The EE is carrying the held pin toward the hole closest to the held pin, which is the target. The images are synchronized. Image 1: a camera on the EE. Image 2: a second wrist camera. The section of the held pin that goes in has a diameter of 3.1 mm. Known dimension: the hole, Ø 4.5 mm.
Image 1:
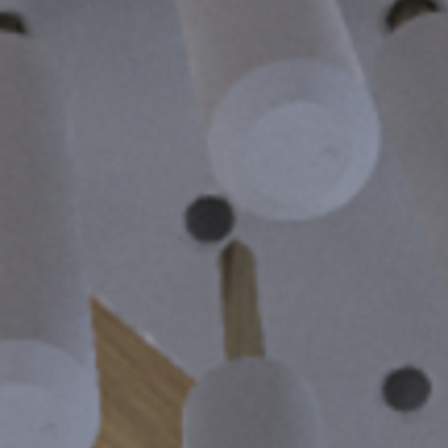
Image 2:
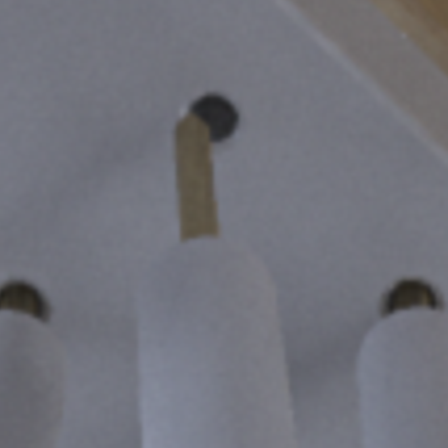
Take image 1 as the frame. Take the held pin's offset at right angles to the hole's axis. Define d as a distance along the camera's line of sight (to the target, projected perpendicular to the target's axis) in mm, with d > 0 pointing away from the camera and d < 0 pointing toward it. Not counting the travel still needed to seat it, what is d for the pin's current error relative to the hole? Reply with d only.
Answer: 1.5
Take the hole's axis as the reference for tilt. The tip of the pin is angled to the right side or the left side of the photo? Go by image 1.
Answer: It is angled to the right side.
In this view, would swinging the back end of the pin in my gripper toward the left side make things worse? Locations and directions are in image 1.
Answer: Yes
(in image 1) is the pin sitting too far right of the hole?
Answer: yes
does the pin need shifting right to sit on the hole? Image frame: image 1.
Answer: no
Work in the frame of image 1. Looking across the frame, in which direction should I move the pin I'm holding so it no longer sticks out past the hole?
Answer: To the left.
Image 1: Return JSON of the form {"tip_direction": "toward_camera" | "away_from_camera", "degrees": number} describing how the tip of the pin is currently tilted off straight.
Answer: {"tip_direction": "away_from_camera", "degrees": 3}
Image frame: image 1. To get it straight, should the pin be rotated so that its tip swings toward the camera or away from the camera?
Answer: Toward the camera
